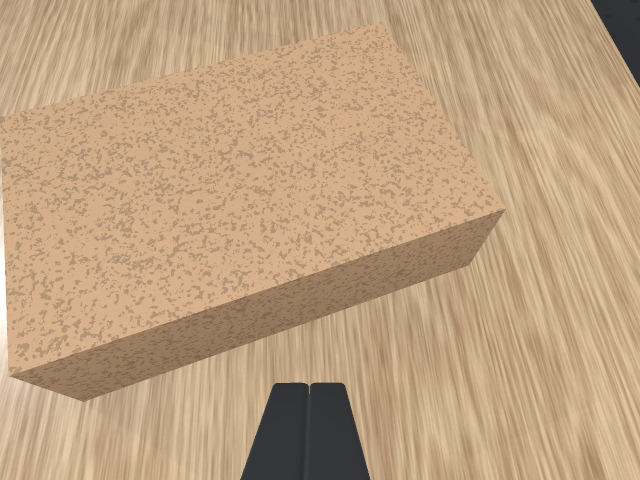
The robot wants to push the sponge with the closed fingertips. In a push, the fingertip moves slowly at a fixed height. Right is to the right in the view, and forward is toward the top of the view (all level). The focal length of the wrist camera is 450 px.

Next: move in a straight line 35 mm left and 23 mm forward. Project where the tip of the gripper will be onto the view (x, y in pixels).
(171, 310)

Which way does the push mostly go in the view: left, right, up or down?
left

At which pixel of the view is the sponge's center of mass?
(245, 194)

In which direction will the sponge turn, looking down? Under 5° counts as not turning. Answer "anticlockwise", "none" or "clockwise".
clockwise

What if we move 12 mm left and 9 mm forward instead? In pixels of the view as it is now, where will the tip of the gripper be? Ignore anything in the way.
(259, 365)

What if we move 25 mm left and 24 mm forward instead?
(213, 308)
